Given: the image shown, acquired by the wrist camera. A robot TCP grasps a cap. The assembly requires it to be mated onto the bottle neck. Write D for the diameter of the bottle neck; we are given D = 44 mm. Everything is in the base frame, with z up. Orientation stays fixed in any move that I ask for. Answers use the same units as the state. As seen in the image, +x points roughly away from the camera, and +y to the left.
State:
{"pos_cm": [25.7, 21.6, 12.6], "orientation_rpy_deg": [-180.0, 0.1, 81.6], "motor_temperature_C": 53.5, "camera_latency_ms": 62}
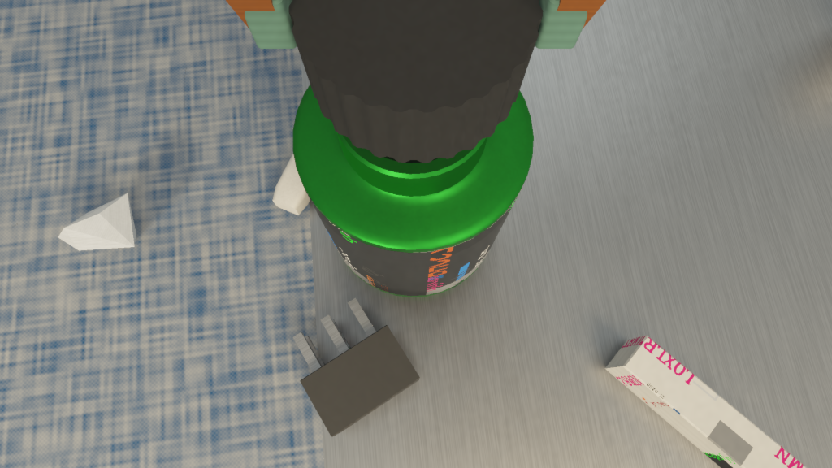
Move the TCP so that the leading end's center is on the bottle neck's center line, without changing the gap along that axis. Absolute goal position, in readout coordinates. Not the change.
[25.7, 21.7, 12.6]
